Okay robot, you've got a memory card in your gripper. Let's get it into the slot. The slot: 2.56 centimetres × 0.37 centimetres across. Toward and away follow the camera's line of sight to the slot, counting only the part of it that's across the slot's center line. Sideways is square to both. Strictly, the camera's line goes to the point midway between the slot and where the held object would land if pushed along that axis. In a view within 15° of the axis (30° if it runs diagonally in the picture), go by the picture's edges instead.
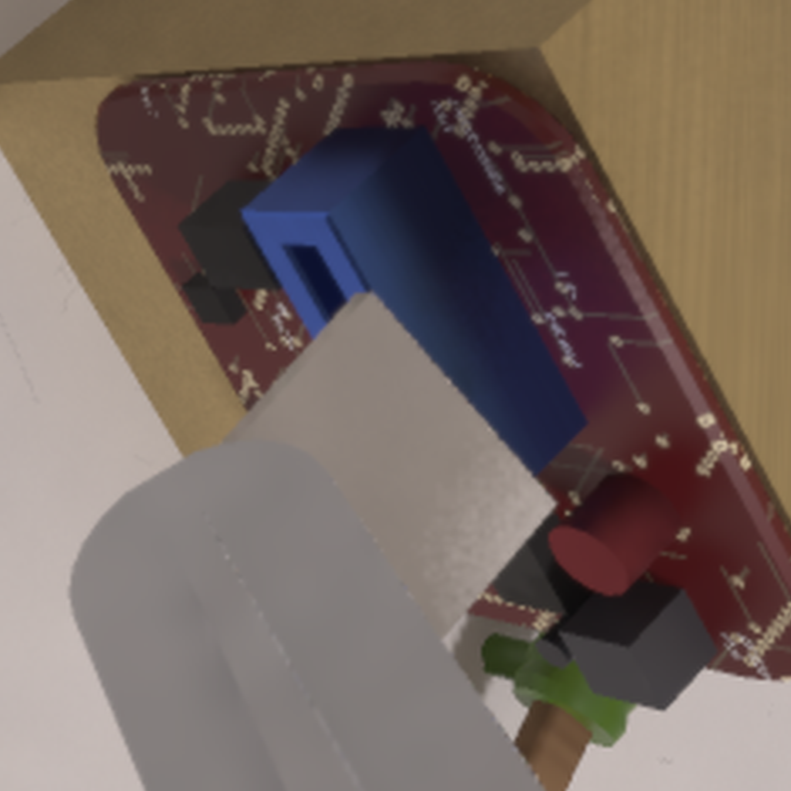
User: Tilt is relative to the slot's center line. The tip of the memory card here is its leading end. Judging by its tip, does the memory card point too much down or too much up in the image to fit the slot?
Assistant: up
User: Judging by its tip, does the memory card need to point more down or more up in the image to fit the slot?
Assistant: down
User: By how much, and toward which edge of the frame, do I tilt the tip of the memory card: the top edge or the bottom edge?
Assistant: 4.0° toward the bottom edge
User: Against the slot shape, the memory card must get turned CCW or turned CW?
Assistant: CW
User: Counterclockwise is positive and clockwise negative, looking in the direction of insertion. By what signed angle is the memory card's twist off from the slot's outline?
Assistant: +9.9°
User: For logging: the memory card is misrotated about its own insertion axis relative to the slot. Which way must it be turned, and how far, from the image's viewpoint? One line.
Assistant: clockwise 9.9 degrees
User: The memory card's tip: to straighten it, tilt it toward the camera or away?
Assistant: Away, by 6.3°.
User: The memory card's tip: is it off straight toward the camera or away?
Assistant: Toward, by 6.3°.
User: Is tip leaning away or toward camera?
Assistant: toward
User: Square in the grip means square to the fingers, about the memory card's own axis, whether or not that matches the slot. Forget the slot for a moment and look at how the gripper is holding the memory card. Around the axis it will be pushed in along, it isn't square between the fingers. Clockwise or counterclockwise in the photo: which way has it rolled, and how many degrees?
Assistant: counterclockwise, 14.2 degrees
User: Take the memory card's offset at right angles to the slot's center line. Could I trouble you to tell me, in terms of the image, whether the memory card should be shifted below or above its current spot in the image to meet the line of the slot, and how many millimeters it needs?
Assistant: Above, 7 mm
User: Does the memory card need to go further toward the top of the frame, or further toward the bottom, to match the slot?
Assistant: Further toward the top
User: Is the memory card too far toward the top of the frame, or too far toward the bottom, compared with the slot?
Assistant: Too far toward the bottom
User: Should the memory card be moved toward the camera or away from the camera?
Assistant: away from the camera
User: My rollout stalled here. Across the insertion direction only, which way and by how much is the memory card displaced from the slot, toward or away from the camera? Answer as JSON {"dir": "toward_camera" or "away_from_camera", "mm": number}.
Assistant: {"dir": "toward_camera", "mm": 12}
